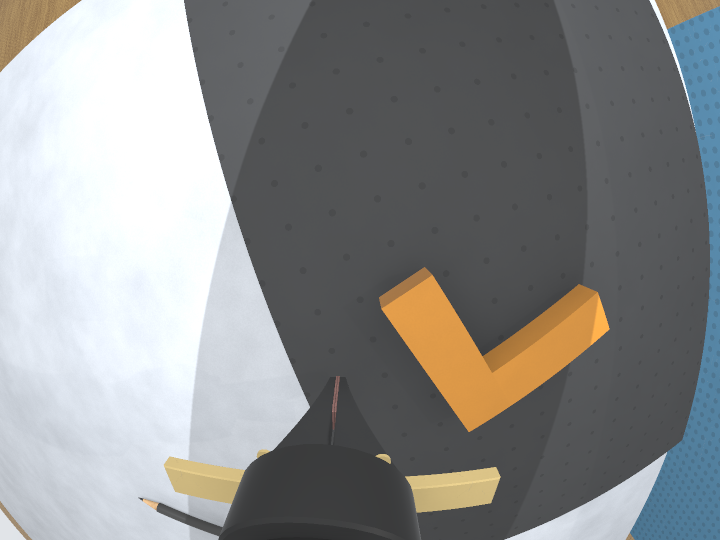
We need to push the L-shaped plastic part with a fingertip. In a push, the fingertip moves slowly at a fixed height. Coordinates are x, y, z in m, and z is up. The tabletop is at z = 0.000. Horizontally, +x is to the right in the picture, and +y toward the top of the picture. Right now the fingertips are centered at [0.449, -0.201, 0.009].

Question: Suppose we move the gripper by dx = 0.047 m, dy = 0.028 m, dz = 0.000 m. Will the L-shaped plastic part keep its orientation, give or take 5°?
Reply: No.

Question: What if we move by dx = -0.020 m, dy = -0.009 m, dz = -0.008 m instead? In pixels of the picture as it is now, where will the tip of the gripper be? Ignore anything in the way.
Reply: [303, 389]
